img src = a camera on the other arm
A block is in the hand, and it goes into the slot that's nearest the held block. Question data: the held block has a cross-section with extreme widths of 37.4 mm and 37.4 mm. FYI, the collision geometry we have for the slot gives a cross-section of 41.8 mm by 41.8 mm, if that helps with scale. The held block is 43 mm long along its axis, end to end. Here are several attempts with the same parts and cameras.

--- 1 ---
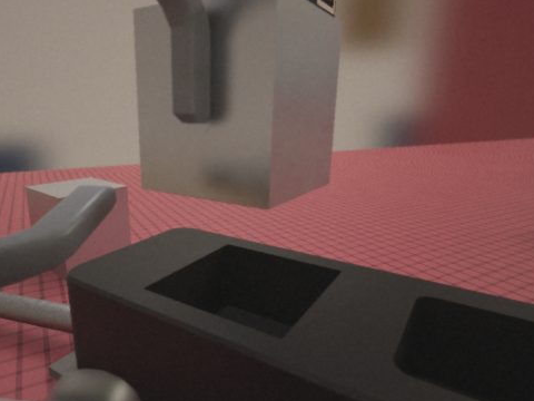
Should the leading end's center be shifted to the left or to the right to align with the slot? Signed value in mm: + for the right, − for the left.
3

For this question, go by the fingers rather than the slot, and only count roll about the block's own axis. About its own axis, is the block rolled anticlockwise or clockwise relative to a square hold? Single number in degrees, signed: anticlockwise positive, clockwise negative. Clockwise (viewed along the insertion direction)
0

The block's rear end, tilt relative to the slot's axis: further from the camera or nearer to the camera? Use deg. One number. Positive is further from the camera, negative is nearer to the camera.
1
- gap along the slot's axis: 27 mm

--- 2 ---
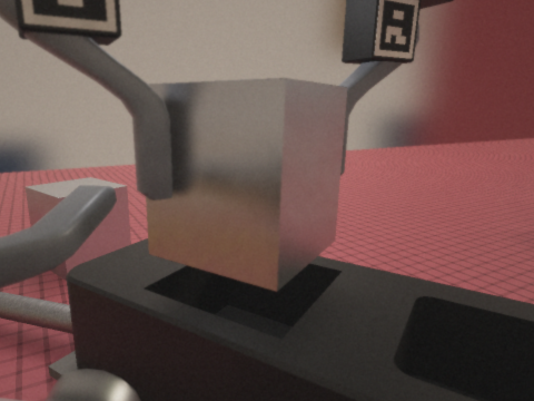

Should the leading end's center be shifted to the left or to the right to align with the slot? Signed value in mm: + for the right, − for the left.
0

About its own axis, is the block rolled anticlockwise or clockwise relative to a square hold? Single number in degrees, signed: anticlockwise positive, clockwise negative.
28

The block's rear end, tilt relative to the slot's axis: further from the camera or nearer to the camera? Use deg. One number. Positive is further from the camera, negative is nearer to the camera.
0
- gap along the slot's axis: 10 mm
